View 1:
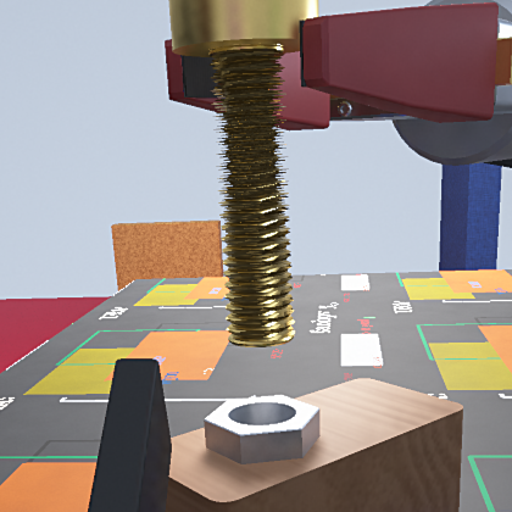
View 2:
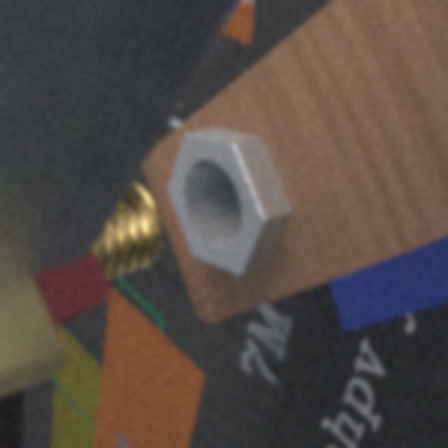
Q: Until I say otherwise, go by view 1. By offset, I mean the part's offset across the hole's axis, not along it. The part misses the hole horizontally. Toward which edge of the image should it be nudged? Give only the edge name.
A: left
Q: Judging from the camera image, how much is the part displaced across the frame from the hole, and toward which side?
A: 0.7 mm toward the right
